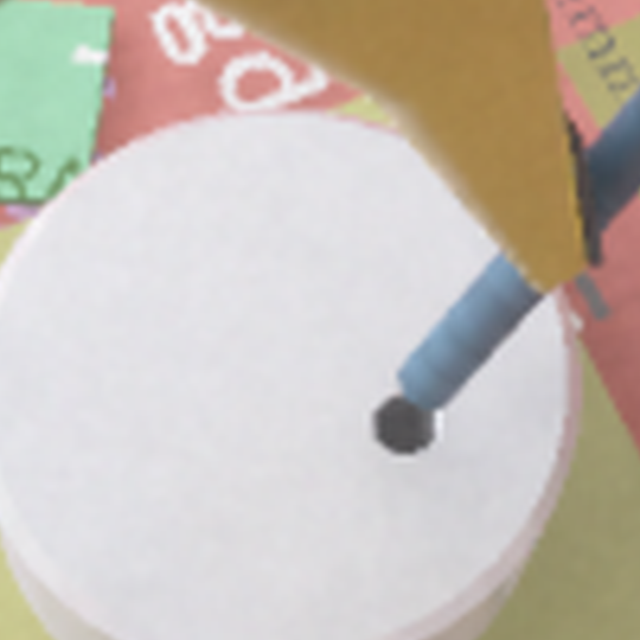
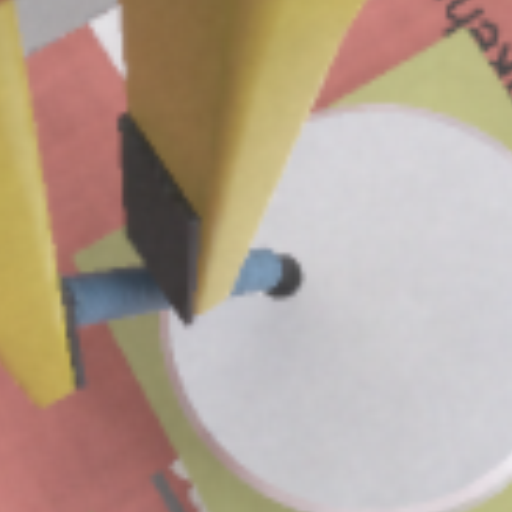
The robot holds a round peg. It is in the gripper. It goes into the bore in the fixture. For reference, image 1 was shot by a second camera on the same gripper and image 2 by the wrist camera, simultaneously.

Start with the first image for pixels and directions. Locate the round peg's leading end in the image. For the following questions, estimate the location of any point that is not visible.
(422, 386)
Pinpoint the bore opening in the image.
(405, 422)
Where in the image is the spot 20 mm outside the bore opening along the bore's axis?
(424, 345)
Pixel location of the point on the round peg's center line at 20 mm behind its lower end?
(532, 262)
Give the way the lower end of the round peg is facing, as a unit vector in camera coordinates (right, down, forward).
[-0.53, 0.59, 0.61]
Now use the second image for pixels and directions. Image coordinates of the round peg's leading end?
(265, 268)
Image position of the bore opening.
(279, 276)
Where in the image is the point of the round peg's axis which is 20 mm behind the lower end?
(182, 282)
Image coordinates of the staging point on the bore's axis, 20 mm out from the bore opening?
(258, 243)
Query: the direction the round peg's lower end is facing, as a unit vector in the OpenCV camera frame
[0.53, -0.09, 0.84]
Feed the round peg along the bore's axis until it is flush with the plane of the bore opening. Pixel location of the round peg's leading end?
(273, 281)
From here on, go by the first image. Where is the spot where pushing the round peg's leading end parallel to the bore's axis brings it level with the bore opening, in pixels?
(415, 417)
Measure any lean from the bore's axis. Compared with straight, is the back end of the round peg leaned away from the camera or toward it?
Away from the camera
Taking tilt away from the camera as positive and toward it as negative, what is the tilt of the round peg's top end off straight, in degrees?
+19°
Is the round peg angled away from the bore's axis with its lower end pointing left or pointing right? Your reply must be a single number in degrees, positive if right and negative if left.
-18
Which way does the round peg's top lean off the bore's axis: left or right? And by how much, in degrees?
Right, 18 degrees
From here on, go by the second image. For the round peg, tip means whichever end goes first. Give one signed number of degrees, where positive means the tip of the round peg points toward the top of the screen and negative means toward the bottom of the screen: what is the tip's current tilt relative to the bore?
14
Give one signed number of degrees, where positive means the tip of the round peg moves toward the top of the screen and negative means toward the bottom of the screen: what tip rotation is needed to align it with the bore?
-14
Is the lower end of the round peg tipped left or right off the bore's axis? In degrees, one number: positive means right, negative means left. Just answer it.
+21
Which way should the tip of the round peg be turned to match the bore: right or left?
Left
